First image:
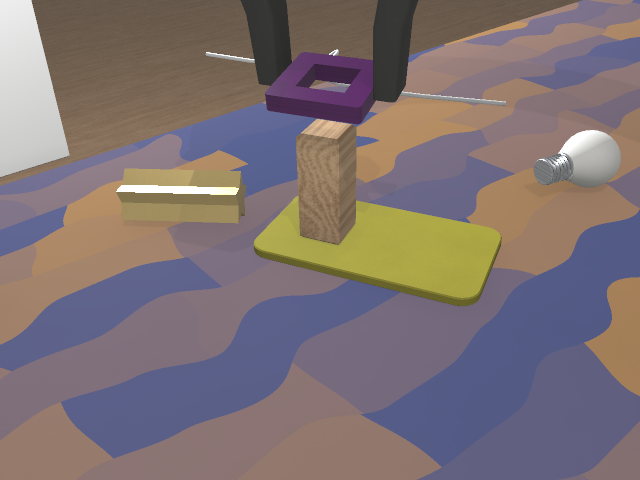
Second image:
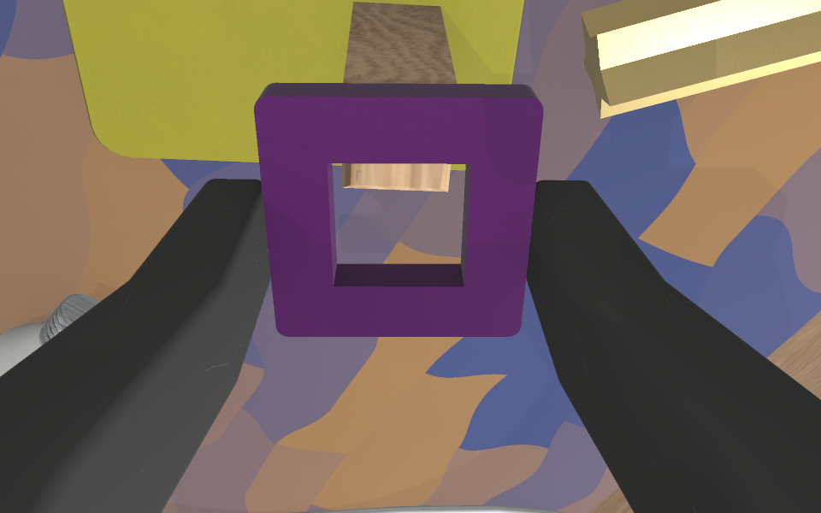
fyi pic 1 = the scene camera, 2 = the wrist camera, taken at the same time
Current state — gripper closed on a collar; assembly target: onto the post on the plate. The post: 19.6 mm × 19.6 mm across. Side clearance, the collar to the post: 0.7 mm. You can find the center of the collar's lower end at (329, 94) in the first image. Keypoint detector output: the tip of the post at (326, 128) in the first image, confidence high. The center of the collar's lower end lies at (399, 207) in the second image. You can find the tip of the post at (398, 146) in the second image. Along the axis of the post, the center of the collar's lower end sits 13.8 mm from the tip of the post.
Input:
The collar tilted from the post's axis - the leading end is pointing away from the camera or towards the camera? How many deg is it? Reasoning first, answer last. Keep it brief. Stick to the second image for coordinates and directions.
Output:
If it were straight, the collar would be seen about 32° from end-on
It's seen about 25° from end-on
Its rear end leans 32 - 25 = 7° towards the camera, so its leading end points away from the camera
Answer: Away, 7°
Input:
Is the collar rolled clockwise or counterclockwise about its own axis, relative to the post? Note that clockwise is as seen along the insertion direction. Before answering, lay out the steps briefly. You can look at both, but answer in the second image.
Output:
Across its leading end, its midline runs from (273, 207) to (523, 207)
Matched to the post, that would run from (273, 201) to (523, 213)
So it's rolled about 3° counterclockwise
Answer: Counterclockwise
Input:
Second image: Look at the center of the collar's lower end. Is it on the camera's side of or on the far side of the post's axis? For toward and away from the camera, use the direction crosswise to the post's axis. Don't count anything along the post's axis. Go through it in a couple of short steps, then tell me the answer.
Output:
The second image: leading end at (399, 207), post at (398, 146)
The first image: leading end at (329, 94), post at (326, 128)
Let g be the gap along the axis, d the offset away from the second image's camera, and s the offset to the right in the second image
s ≈ -0.2 mm
In the second image it looks 9.8 mm out along the axis: 0.46 g + 0.89 d = 9.8
In the first image it looks 14.1 mm out along the axis: 0.92 g + 0.38 d + 0.13 s = 14.1
Solving: g = 13.7 mm, d = 3.9 mm
Answer: Far side
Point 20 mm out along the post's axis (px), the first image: (325, 82)
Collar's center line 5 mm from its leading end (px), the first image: (329, 83)
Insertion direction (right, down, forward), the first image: [0.02, 0.84, 0.55]
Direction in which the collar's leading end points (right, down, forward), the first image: [0.05, 0.76, 0.64]
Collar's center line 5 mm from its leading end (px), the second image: (399, 221)
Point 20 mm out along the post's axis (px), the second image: (400, 207)
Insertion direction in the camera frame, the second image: [-0.03, -0.59, 0.81]
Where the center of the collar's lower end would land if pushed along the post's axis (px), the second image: (397, 166)
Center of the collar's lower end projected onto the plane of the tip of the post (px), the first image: (330, 125)
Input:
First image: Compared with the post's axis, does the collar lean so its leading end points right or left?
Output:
Right
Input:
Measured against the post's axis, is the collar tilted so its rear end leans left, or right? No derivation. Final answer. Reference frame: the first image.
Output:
Left
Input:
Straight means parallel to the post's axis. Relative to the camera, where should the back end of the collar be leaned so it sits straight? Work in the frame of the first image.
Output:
Away from the camera
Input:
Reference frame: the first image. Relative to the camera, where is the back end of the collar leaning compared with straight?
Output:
Toward the camera
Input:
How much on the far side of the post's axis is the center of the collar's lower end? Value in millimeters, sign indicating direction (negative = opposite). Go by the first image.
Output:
3.7
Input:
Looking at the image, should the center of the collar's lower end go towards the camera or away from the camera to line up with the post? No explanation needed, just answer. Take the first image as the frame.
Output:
Towards
